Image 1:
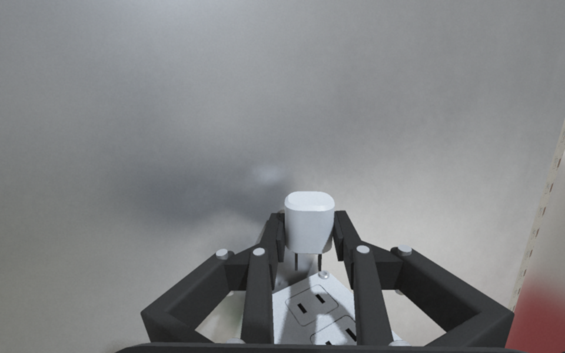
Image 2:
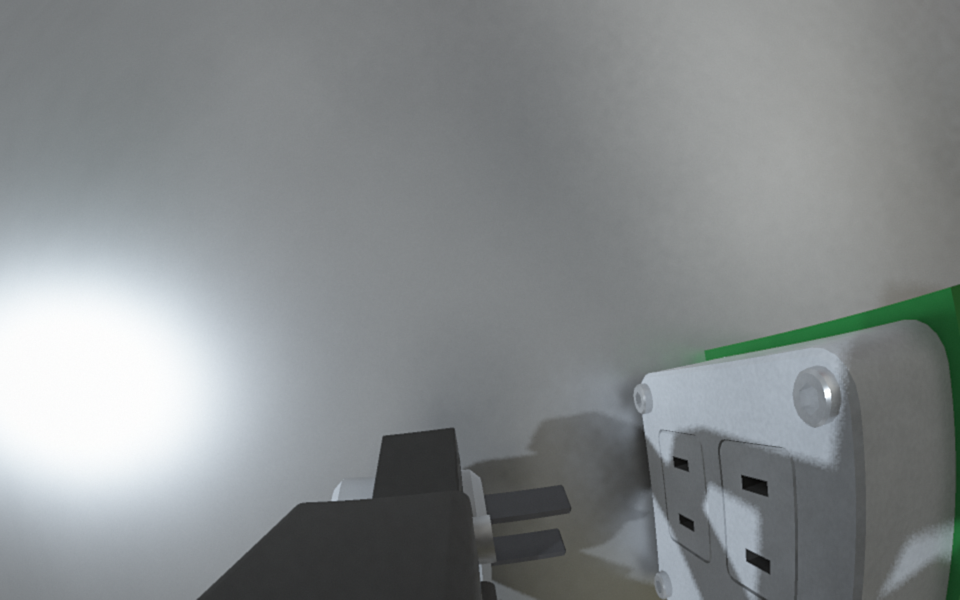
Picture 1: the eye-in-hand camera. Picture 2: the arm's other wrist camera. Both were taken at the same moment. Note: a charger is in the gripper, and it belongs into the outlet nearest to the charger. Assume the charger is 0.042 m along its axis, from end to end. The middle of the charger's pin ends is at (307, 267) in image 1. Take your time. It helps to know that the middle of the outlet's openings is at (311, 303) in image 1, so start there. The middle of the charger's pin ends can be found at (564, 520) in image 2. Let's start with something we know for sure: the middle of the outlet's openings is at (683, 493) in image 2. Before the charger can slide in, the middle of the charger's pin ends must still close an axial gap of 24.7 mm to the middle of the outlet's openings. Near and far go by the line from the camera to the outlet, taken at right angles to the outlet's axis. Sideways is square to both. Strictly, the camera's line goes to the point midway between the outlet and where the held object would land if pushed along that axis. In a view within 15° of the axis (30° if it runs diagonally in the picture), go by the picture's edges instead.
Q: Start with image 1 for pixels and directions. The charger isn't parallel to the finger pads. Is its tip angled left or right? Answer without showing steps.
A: left

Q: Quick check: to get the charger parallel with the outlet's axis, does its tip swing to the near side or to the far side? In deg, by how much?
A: 1° to the near side

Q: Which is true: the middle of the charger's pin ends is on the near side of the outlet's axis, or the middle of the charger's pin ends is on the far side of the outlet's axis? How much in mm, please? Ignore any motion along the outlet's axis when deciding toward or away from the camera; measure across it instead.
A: 1.0 mm to the far side

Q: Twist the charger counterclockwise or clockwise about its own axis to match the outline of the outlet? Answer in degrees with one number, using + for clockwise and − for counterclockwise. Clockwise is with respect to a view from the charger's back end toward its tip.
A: -32

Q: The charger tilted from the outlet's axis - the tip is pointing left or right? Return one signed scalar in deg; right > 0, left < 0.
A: -4

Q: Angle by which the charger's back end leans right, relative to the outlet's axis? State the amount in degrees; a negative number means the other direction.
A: 4
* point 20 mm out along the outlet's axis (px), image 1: (309, 275)
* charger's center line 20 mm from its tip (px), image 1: (308, 236)
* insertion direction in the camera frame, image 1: [0.09, 0.94, 0.32]
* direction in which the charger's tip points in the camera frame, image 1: [0.02, 0.94, 0.34]
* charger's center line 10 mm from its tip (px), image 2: (513, 528)
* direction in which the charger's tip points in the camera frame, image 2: [0.99, -0.08, 0.09]
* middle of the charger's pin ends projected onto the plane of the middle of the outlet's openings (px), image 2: (681, 492)
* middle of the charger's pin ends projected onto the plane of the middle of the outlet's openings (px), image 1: (310, 301)
